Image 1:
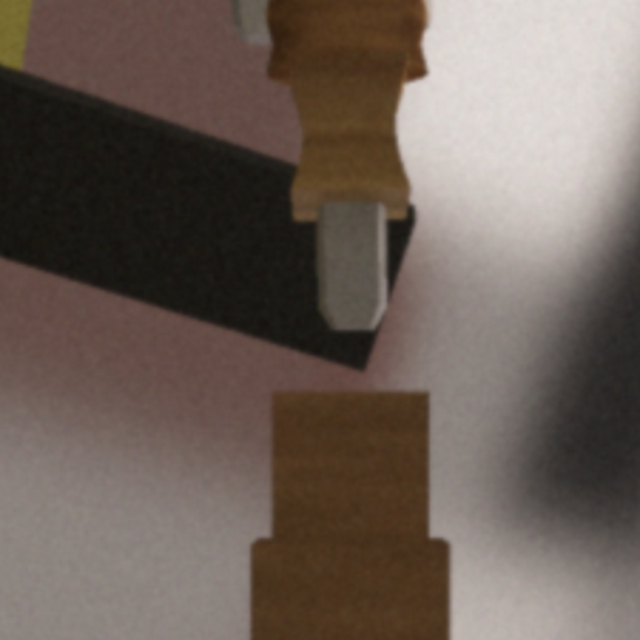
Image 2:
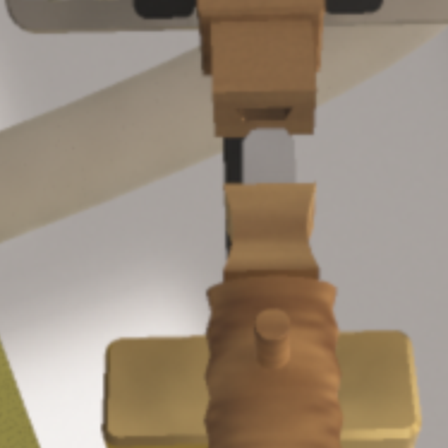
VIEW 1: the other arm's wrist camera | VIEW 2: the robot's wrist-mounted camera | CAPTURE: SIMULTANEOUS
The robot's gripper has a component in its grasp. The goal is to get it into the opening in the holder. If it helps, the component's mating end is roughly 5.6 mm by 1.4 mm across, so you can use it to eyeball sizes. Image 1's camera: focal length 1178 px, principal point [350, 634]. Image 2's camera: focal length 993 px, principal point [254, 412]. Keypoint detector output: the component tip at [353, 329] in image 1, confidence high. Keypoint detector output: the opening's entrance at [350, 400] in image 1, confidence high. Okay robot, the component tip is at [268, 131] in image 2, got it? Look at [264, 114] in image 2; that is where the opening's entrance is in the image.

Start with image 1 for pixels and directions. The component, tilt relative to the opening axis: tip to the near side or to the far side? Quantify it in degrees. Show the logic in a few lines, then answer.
Tip at [353, 329]
20 mm back along its center line: [348, 80]
If it were straight, that would be at [353, 83]
The difference has a component of 3.0 px to the near side
At about 5.59 px/mm, that's 3.0 / 5.59 = 0.5 mm
Its rear end leans asin(0.5 / 20) = 1° that way, so its tip points to the far side
Answer: 1° to the far side

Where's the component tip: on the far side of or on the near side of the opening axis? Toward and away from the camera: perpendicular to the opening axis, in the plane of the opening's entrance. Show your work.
Image 1: tip at [353, 329], opening at [350, 400]
Image 2: tip at [268, 131], opening at [264, 114]
Let g be the gap along the axis, d the offset away from image 1's camera, and s the offset to the right in image 1
s ≈ 0.2 mm
In image 1 it looks 5.7 mm out along the axis: 0.98 g - 0.18 d = 5.7
In image 2 it looks 1.9 mm out along the axis: 0.72 g - 0.69 d + 0.03 s = 1.9
Solving: g = 6.6 mm, d = 4.1 mm
Answer: far side

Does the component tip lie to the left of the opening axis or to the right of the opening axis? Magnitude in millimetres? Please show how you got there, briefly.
Tip at [353, 329], opening at [350, 400]
Gap along the axis ≈ 6.6 mm
Pushed straight in, it lands at [353, 410]
Its miss has a component of 2.5 px right
Scale that way ≈ 12.47 px/mm
Offset = 2.5 / 12.47 = 0.2 mm
Answer: 0.2 mm right
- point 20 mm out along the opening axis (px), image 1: [350, 143]
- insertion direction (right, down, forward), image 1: [0.00, 1.00, 0.01]
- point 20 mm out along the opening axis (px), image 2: [270, 255]
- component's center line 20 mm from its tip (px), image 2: [271, 287]
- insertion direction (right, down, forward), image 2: [-0.03, -0.89, 0.46]
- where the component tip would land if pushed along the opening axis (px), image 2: [266, 86]
